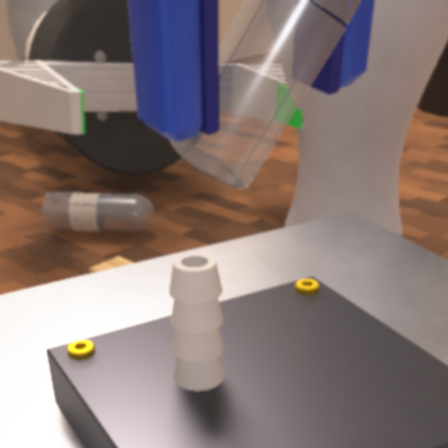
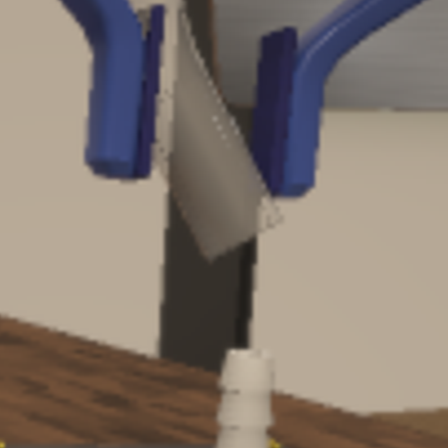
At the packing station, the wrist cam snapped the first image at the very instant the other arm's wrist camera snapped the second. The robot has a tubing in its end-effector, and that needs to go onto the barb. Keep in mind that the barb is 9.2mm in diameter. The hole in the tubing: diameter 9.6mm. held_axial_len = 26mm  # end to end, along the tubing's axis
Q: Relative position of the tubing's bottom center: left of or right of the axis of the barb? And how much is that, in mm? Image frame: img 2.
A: left, 2.1 mm
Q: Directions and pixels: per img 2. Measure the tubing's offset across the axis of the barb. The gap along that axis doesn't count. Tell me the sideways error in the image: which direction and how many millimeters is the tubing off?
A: Left, 2.1 mm
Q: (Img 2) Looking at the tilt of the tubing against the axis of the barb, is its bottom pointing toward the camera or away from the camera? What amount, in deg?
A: toward, 2°
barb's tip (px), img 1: (194, 261)
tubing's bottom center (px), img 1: (208, 164)
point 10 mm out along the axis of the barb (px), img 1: (192, 203)
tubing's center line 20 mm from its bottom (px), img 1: (281, 38)
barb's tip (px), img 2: (249, 353)
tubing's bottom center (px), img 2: (245, 240)
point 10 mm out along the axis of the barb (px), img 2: (254, 289)
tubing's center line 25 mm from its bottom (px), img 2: (170, 97)
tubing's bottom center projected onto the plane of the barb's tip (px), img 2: (237, 349)
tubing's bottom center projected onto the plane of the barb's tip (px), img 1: (210, 269)
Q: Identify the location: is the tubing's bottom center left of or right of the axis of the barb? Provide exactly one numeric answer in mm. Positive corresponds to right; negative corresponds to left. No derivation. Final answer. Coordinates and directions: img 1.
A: 2.6
